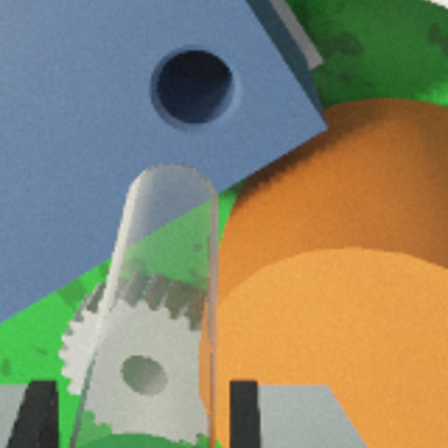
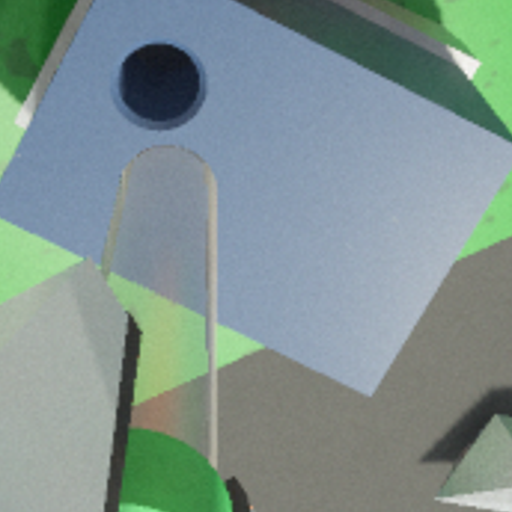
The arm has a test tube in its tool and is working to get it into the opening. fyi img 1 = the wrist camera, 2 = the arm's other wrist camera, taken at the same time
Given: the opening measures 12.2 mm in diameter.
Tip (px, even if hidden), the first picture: [172, 203]
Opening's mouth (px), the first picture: [195, 89]
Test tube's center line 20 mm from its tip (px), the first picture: [162, 286]
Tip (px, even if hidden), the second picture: [168, 187]
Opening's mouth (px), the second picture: [158, 84]
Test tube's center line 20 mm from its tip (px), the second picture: [157, 274]
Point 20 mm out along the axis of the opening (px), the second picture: [149, 133]
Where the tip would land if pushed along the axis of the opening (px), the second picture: [180, 85]
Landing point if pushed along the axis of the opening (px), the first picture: [184, 106]
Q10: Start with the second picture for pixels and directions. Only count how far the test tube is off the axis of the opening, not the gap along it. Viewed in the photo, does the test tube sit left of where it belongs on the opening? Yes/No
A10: No
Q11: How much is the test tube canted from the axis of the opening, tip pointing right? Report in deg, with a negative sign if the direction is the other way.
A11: 0.0
